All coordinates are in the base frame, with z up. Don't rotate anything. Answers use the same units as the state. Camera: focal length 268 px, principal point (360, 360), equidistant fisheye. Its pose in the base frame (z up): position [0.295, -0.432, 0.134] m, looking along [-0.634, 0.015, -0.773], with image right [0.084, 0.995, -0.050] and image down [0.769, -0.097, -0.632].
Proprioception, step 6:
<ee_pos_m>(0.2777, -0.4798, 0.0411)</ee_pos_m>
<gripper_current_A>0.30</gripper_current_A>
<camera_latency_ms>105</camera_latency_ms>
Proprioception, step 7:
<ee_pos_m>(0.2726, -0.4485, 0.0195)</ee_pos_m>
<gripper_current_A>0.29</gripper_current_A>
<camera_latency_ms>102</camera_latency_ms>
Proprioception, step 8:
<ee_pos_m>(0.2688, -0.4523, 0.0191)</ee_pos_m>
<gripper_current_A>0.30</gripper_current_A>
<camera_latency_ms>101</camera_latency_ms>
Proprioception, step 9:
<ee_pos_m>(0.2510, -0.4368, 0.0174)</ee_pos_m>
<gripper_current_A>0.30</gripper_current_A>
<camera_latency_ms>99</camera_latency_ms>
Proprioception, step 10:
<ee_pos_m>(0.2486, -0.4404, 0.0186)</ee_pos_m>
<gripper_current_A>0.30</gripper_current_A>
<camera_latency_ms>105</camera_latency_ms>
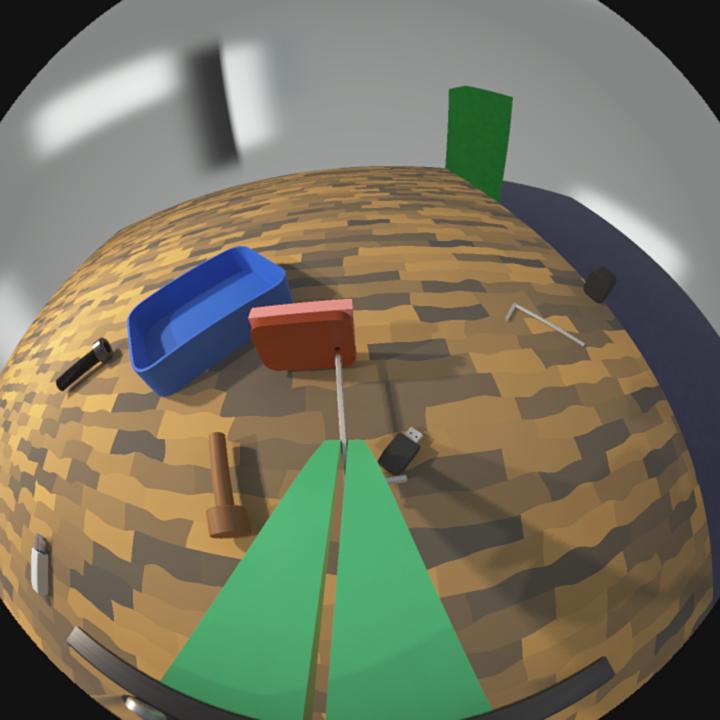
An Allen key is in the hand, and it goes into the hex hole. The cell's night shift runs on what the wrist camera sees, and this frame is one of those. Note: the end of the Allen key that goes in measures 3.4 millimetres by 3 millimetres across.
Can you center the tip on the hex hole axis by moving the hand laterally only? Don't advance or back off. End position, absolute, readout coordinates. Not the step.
(0.2486, -0.4406, 0.0208)
